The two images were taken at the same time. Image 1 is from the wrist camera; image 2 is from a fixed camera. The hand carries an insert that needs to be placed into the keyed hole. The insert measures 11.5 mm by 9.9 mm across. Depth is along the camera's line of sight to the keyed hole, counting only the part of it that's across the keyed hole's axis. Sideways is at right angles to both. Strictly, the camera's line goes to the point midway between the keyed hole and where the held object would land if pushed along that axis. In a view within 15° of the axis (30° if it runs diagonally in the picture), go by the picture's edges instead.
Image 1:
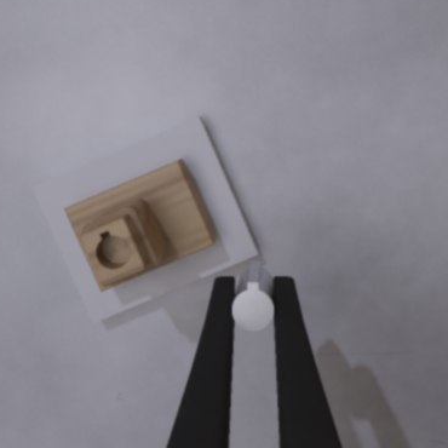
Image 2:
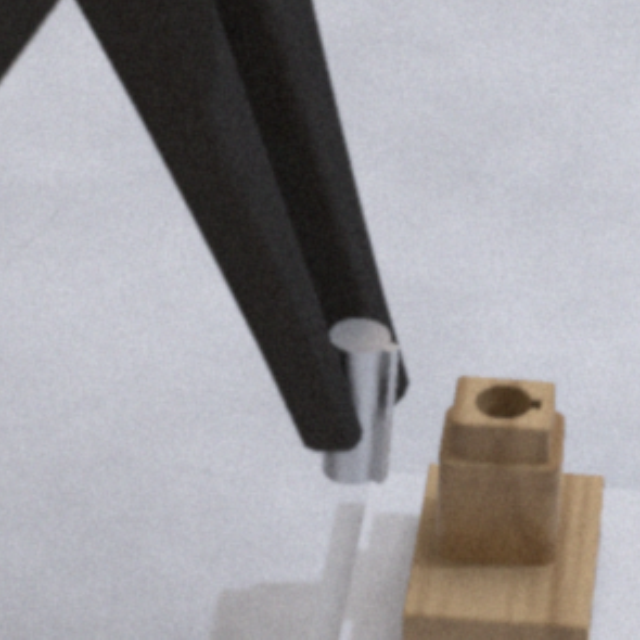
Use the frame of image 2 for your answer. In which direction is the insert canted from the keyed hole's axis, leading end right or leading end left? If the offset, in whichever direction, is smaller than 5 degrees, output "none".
none
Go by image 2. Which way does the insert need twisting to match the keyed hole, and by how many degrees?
Counterclockwise, 23°
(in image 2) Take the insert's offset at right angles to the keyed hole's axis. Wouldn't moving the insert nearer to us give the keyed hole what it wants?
No
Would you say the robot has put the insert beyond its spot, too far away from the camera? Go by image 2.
No
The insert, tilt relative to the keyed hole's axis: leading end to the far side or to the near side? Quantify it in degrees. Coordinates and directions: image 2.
0 degrees
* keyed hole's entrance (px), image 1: [112, 252]
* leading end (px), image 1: [255, 283]
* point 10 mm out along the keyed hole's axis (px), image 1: [104, 260]
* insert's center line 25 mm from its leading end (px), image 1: [253, 308]
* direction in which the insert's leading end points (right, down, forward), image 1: [0.03, -0.01, 1.00]
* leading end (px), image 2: [350, 467]
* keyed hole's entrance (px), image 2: [503, 401]
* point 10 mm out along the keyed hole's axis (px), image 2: [505, 355]
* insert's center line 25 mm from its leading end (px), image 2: [359, 345]
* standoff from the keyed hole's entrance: 11.8 mm
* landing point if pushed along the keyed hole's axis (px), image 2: [350, 522]
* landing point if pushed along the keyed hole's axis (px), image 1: [255, 272]
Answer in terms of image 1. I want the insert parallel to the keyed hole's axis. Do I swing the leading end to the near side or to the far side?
near side
